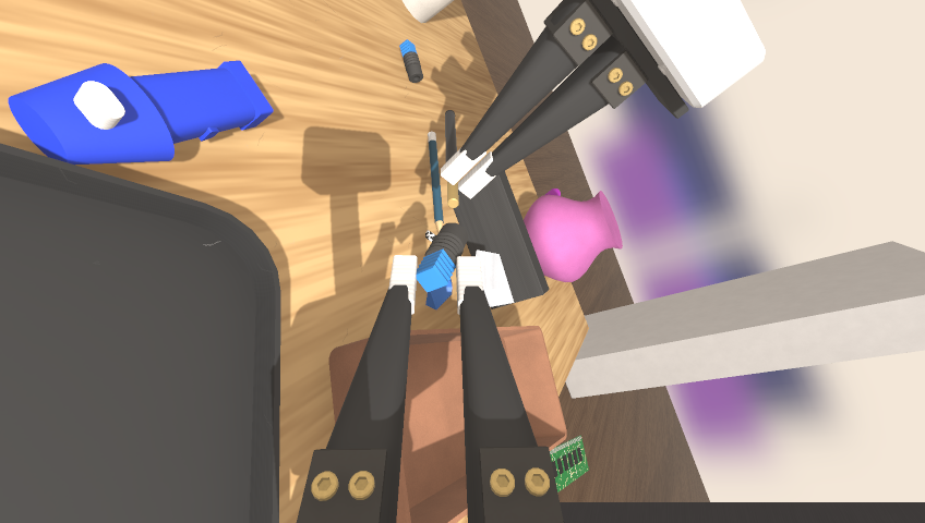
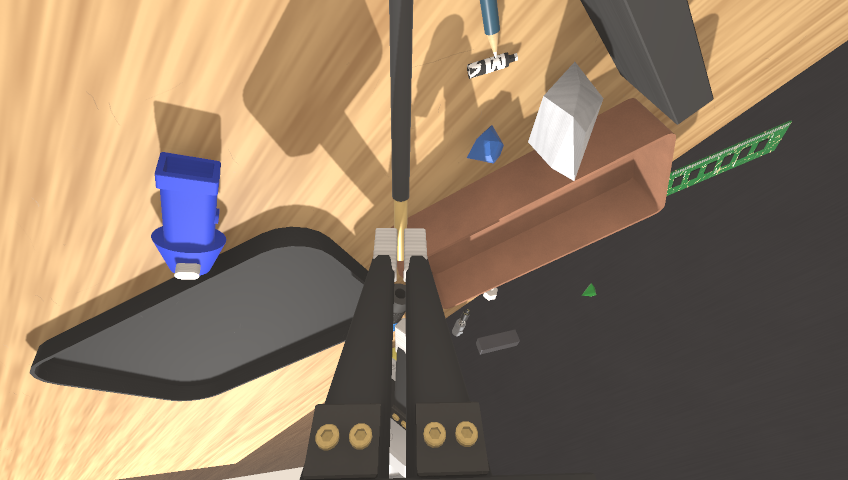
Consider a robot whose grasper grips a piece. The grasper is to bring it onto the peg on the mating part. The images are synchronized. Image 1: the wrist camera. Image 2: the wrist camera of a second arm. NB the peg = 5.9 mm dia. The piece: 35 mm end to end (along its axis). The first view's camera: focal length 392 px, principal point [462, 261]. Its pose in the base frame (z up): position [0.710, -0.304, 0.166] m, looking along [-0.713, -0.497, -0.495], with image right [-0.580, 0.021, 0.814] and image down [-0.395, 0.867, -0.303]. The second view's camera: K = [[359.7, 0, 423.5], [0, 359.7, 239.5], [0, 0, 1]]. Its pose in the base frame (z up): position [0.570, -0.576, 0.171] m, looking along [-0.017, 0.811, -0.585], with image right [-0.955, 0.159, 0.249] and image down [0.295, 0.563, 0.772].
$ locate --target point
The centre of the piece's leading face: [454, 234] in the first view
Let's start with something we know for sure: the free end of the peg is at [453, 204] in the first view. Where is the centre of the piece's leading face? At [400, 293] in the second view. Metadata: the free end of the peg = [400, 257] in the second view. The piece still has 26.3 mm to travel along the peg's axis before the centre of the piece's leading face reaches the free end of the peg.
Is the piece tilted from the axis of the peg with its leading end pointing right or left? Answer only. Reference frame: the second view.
right
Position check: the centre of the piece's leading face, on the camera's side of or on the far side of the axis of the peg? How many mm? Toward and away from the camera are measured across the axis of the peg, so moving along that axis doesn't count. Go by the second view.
0.0 mm
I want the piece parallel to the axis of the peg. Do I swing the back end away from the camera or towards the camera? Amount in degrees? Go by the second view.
towards, 8.4°
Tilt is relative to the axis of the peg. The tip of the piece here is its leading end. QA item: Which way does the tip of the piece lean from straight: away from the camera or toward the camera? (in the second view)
The tip leans 8.4° toward the camera.
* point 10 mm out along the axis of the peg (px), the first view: [453, 215]
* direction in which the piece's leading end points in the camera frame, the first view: [0.26, -0.57, 0.78]
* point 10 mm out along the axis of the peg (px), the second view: [400, 272]
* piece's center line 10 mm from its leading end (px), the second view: [395, 303]
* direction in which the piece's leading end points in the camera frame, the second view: [0.32, -0.64, -0.70]
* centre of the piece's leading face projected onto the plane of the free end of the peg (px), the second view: [400, 257]
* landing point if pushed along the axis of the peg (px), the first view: [453, 204]
